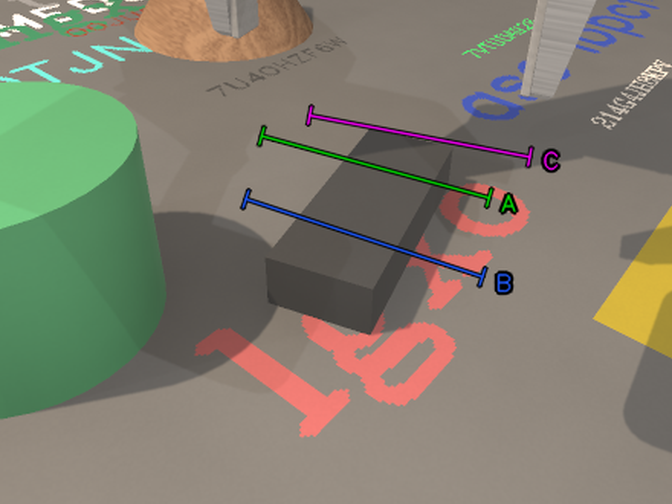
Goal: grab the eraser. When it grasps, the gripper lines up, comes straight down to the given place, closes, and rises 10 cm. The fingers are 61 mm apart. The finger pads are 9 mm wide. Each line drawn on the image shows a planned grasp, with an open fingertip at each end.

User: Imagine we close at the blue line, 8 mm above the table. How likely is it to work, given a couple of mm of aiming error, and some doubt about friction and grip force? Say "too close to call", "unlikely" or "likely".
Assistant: likely
